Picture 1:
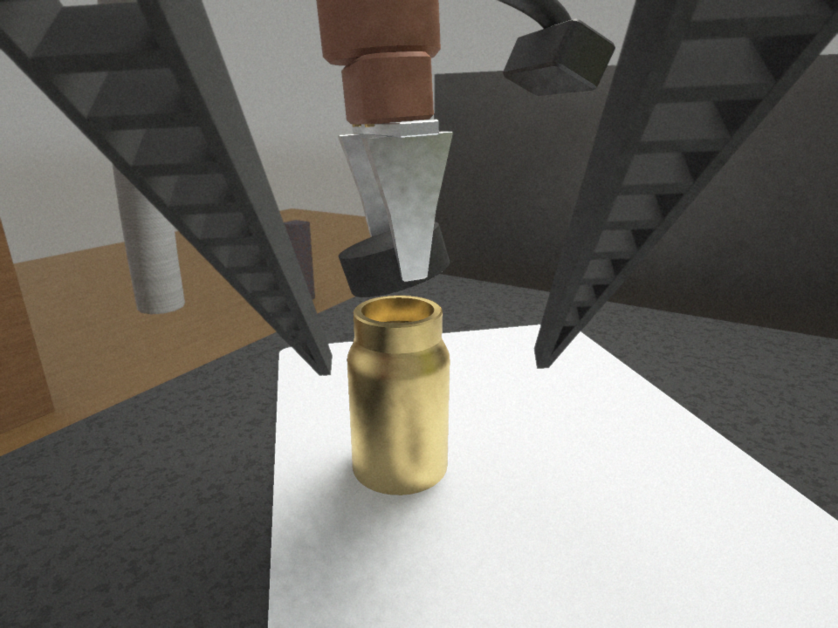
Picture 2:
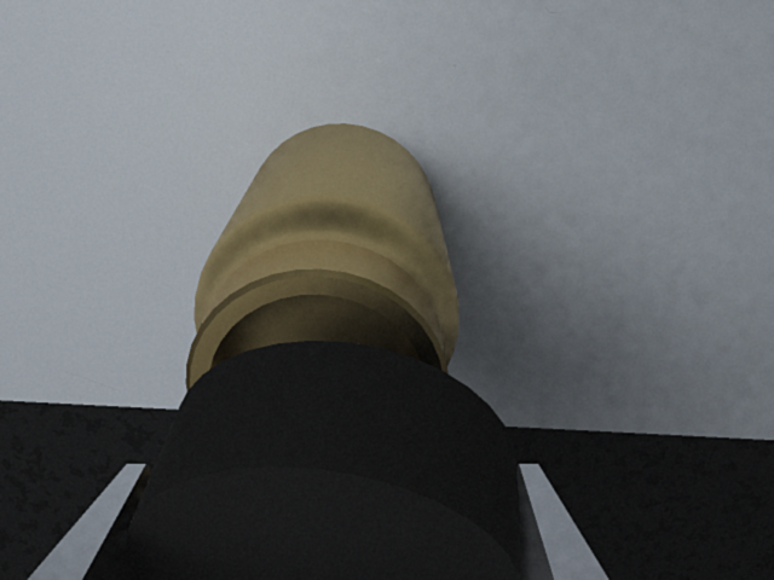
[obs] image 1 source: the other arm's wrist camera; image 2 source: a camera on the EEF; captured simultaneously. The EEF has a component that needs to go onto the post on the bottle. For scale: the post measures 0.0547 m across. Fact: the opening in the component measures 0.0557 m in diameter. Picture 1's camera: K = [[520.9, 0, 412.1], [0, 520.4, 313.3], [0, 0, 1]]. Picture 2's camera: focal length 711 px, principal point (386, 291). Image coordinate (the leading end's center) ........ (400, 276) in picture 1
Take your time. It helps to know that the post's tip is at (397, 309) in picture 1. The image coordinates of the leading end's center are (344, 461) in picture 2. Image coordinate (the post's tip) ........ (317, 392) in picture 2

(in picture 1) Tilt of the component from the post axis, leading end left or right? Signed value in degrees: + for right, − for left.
17.0

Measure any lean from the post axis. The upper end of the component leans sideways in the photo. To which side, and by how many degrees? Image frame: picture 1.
Left, 17.0°

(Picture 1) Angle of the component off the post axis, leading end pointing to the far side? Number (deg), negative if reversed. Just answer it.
-2.2

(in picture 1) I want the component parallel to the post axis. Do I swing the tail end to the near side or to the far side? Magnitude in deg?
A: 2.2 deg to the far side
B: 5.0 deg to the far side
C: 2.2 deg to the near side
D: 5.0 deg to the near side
C

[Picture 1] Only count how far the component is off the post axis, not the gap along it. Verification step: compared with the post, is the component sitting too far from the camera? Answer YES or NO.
NO

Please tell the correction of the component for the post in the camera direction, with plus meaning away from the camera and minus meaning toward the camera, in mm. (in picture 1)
+6 mm
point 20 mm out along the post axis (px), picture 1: (397, 278)
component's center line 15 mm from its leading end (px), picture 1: (392, 252)
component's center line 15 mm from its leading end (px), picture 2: (330, 537)
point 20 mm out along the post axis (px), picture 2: (309, 452)
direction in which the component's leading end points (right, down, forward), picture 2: [0.10, -0.65, 0.76]
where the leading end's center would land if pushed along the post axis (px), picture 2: (348, 391)
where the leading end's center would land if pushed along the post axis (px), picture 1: (400, 312)
